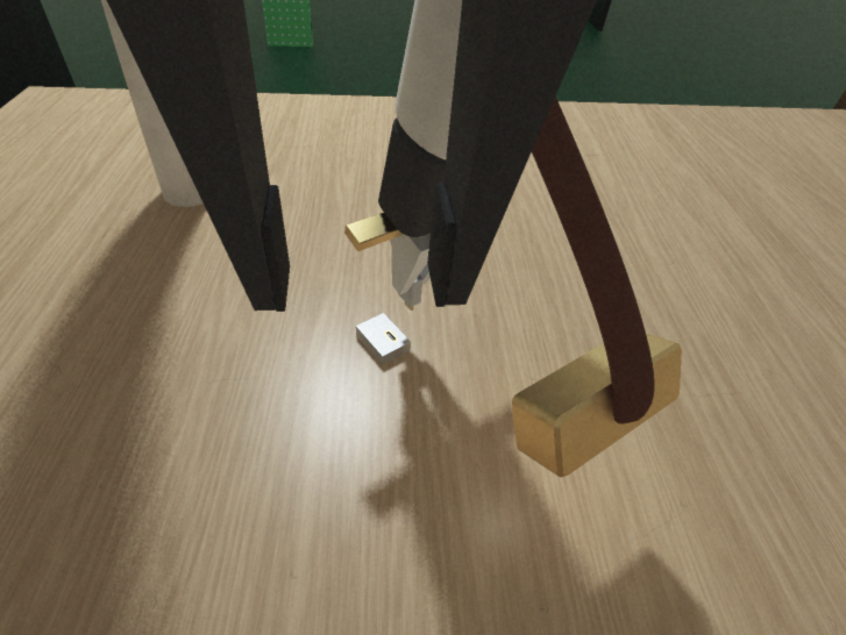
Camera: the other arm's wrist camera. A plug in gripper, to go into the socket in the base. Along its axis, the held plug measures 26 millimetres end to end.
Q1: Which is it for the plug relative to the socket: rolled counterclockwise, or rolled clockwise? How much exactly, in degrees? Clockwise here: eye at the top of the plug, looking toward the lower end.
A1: Can't tell exactly from this view: somewhere between 22° clockwise and 6° counterclockwise. I'd look again from closer, or from another side.
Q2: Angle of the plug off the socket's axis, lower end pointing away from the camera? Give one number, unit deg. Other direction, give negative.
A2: -2
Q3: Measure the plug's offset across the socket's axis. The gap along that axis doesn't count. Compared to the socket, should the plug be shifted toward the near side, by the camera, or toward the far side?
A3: Toward the near side, 9 mm.
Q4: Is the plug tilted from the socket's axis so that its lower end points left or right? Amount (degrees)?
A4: right, 1°
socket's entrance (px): [391, 336]
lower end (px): [408, 306]
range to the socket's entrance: 31.3 cm
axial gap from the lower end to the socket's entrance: 18 mm
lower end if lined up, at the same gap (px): [392, 315]
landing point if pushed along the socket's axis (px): [407, 327]
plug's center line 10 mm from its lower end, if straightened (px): [409, 294]
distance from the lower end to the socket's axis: 13 mm
